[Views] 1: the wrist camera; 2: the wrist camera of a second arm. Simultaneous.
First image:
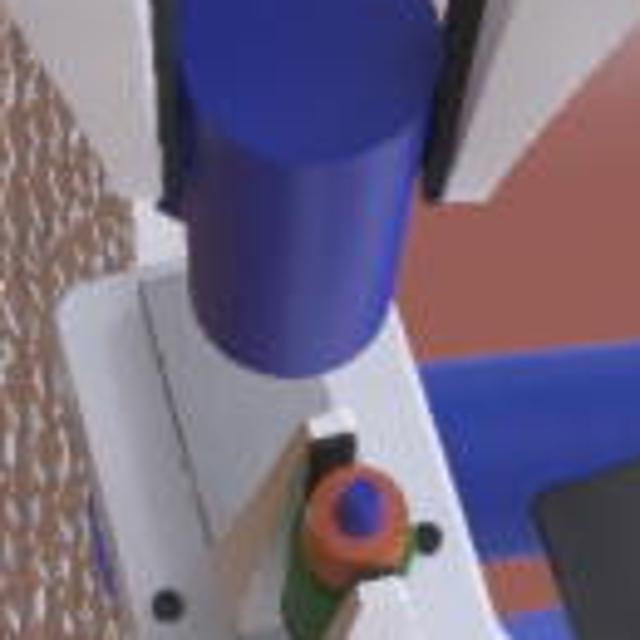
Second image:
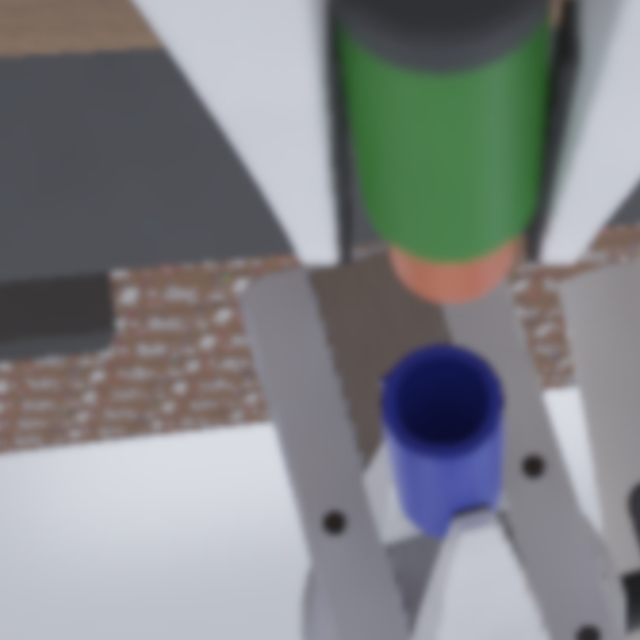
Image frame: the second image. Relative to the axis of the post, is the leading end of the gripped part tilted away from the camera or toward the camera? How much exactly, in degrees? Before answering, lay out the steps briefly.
Leading end at (442,401)
30 mm back along its center line: (447,468)
If it were straight, that would be at (447,468)
The difference has a component of 0.0 px toward the camera
At about 6.69 px/mm, that's 0.0 / 6.69 = 0.0 mm
Its rear end leans asin(0.0 / 30) = 0° that way
=> 0°

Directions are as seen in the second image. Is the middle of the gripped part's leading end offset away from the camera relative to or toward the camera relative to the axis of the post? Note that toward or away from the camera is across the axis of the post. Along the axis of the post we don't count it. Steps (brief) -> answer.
The second image: leading end at (442,401), post at (453,280)
The first image: leading end at (290,282), post at (363,493)
Let g be the gap along the axis, d the offset away from the second image's camera, and s the offset to the right in the second image
s ≈ -1.8 mm
In the second image it looks 15.0 mm out along the axis: 0.39 g - 0.92 d - 0.01 s = 15.0
In the first image it looks -9.0 mm across the axis (right is positive): -0.9 d + 0.44 s = -9.0
Solving: g = 59.9 mm, d = 9.1 mm
=> away
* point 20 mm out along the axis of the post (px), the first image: (376,436)
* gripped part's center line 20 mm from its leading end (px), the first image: (299,176)
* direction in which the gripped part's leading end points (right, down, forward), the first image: [0.01, 0.27, 0.96]
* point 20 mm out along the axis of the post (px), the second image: (456,356)
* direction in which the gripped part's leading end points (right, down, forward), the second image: [-0.05, -0.28, -0.96]
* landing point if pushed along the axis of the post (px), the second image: (428,190)
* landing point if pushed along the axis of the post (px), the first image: (273,495)
